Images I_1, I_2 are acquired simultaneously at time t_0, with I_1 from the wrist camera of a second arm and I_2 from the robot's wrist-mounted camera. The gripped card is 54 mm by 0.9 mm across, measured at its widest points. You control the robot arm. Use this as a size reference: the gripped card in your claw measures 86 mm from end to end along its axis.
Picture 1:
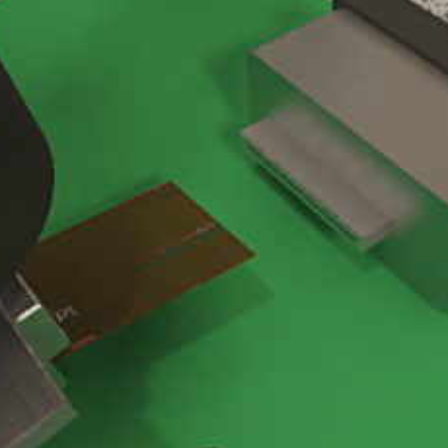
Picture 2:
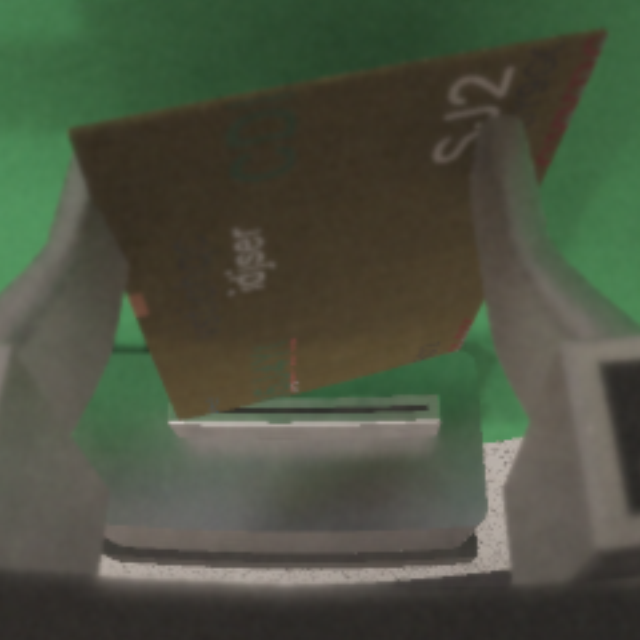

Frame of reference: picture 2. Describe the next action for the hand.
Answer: Tilt the gripped card's rear end 4.5 degrees left, pivoting on its tip. Twist it 16.0 degrees clockwise, as seen from its rear end. Shift the gripped card 5 mm left and 5 mm away from the camera. Then push it straight in.
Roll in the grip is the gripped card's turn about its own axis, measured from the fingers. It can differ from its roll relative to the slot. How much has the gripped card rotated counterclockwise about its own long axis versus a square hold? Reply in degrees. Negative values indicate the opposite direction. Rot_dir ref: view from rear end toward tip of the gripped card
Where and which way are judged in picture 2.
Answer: 16.0
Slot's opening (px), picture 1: (297, 189)
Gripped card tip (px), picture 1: (210, 214)
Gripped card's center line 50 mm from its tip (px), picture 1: (51, 292)
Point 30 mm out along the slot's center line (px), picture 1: (218, 236)
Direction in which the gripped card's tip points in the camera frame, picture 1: [0.83, -0.43, 0.37]
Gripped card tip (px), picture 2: (322, 385)
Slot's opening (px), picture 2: (303, 410)
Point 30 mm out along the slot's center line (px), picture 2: (293, 363)
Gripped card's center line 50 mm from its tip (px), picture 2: (337, 258)
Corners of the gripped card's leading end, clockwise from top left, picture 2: (185, 415), (451, 347), (452, 351), (186, 419)
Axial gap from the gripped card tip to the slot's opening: 29 mm
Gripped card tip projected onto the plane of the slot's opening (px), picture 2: (327, 428)
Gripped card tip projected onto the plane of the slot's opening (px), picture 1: (286, 170)
